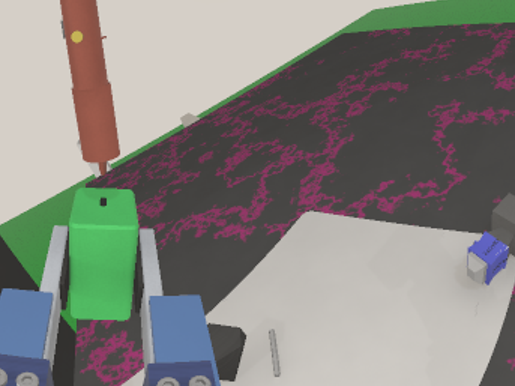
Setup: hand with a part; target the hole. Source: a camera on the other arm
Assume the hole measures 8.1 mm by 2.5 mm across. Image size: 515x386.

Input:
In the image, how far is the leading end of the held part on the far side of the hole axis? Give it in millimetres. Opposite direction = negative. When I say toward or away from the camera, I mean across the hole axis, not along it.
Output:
0.1

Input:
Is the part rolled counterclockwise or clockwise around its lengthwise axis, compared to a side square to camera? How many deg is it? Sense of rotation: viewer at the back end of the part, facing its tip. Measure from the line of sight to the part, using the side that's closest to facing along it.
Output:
Can't tell exactly from this view: probably between 18° clockwise and 17° counterclockwise. A closer look or another angle would help.

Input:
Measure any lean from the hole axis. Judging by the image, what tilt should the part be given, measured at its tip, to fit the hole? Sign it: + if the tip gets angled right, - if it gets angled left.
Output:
-10°

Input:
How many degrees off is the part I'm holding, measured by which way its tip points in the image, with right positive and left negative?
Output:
10°

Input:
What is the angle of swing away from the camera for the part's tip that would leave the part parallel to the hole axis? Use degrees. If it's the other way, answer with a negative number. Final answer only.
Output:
0

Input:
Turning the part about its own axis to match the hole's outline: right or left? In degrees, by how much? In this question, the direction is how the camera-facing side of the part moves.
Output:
Hard to tell from this view: probably between 19° left and 16° right. I'd look again from closer, or from another side.

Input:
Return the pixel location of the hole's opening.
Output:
(103, 201)

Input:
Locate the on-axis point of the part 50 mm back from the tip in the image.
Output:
(84, 39)

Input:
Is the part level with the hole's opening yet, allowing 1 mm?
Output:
no

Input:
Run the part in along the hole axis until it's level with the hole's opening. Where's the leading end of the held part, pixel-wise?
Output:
(103, 201)

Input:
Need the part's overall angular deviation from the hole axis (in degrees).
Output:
10°
